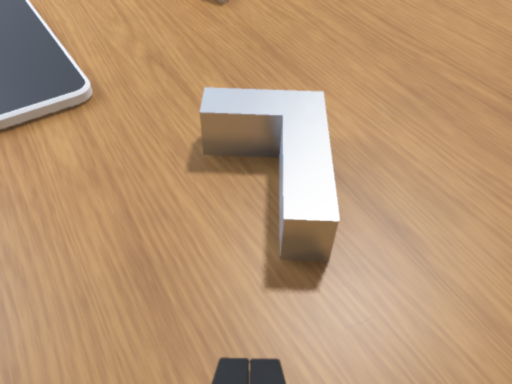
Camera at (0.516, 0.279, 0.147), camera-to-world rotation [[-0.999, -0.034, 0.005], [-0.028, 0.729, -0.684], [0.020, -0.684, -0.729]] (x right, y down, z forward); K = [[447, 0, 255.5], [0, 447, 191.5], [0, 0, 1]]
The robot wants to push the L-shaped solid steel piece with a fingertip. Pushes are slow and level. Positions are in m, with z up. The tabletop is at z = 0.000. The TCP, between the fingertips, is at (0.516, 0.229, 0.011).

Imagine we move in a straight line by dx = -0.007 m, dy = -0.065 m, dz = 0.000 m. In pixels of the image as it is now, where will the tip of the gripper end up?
(272, 215)

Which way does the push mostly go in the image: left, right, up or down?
up

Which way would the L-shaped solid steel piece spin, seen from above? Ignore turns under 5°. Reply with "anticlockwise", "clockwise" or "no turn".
no turn

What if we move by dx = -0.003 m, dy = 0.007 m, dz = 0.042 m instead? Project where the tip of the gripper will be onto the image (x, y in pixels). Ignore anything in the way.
(264, 342)

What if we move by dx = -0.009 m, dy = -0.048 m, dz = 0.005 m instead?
(277, 243)
